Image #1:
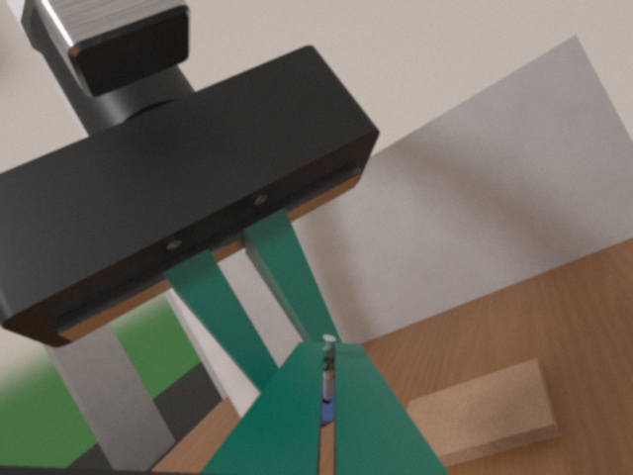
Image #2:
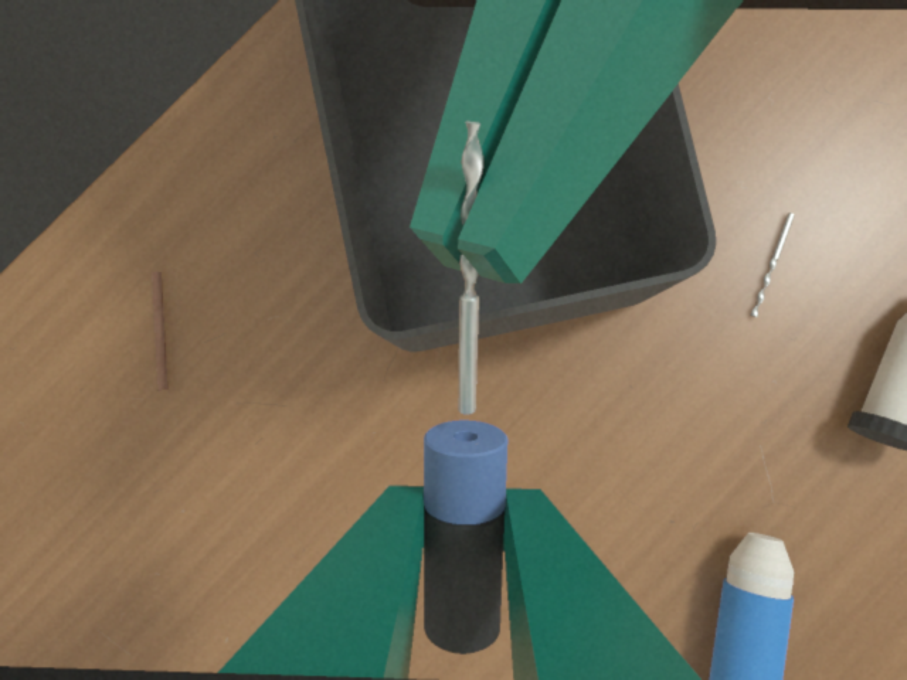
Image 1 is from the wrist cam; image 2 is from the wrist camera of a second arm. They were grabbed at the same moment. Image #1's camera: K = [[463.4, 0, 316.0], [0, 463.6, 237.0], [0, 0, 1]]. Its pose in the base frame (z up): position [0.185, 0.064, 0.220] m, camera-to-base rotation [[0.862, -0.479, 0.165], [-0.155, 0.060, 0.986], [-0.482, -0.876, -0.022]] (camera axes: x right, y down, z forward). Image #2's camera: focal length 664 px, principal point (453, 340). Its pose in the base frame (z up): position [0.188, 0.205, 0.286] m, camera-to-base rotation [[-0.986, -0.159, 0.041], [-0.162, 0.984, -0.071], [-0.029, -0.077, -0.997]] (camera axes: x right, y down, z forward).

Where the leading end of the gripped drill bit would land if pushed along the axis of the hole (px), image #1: (326, 397)
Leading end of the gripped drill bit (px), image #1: (328, 395)
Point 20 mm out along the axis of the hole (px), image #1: (334, 388)

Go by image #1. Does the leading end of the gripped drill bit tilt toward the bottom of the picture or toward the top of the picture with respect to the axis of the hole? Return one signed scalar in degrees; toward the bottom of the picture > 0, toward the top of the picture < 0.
8

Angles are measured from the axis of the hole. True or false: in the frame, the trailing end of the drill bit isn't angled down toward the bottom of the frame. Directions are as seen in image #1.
True

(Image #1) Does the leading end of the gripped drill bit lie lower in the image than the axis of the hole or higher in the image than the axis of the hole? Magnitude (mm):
0 mm
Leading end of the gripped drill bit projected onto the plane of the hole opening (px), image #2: (466, 435)
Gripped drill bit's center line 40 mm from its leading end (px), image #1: (329, 349)
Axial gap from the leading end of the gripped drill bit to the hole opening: 5 mm

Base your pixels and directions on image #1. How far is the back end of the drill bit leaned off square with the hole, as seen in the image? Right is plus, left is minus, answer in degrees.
-6°

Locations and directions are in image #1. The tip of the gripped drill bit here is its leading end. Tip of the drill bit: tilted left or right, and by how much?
Right by 6°
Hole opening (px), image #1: (326, 397)
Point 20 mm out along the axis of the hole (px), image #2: (468, 324)
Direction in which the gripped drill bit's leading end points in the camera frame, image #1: [0.02, 0.56, 0.83]
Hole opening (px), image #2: (465, 436)
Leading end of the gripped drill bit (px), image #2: (466, 410)
